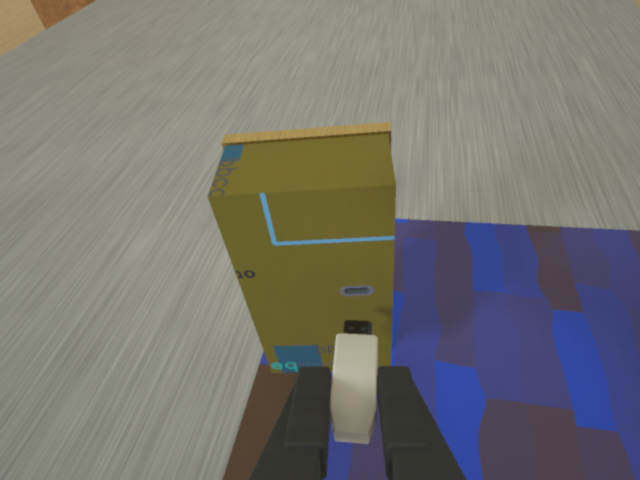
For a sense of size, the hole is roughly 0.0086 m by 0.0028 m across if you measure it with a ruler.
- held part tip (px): [358, 322]
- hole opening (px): [357, 290]
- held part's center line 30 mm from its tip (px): [352, 418]
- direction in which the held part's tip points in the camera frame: [0.11, -0.65, 0.75]
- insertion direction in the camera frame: [0.04, -0.70, 0.71]
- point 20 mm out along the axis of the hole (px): [359, 346]
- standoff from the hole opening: 10.1 mm
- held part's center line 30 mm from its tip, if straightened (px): [361, 422]
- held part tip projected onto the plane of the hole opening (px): [357, 295]
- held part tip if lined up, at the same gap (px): [358, 317]
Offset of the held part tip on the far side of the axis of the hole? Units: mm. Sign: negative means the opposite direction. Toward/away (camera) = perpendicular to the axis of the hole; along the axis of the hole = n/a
2.5
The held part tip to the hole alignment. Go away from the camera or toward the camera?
toward
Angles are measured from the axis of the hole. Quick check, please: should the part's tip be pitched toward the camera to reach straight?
Yes
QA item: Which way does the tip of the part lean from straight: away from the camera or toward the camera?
The tip leans 4° away from the camera.
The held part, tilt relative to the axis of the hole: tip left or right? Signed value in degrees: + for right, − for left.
4
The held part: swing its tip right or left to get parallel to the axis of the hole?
left
